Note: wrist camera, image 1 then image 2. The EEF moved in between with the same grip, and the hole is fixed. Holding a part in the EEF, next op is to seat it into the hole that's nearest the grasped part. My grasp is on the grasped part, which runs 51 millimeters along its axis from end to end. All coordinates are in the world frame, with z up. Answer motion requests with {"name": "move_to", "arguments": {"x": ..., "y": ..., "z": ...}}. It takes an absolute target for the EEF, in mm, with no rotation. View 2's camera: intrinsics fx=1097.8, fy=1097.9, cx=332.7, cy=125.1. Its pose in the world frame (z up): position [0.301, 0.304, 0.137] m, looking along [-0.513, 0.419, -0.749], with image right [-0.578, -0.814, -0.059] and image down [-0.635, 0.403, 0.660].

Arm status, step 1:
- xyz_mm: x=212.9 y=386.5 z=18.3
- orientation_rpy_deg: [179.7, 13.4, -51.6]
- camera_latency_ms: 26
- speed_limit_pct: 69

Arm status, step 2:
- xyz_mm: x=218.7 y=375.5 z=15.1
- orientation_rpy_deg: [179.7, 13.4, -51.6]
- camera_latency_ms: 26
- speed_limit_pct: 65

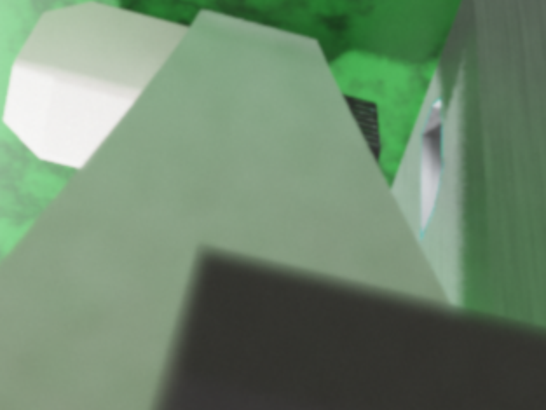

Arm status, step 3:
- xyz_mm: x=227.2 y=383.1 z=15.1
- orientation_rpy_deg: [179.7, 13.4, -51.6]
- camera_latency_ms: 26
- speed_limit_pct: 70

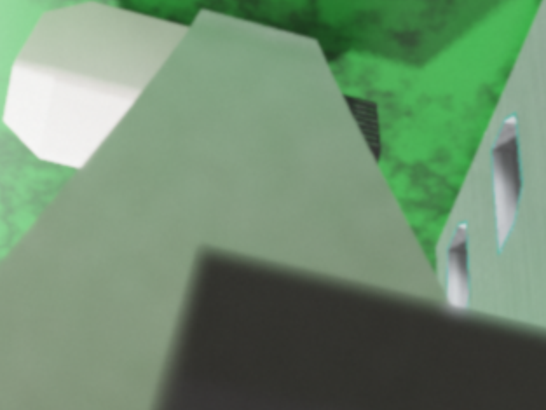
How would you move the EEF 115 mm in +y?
{"name": "move_to", "arguments": {"x": 227.2, "y": 498.1, "z": 15.1}}

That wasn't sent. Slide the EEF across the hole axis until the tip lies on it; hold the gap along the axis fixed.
{"name": "move_to", "arguments": {"x": 229.7, "y": 380.3, "z": 17.7}}

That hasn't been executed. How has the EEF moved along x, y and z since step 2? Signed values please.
x=8.5 y=7.6 z=0.0

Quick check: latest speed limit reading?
70%
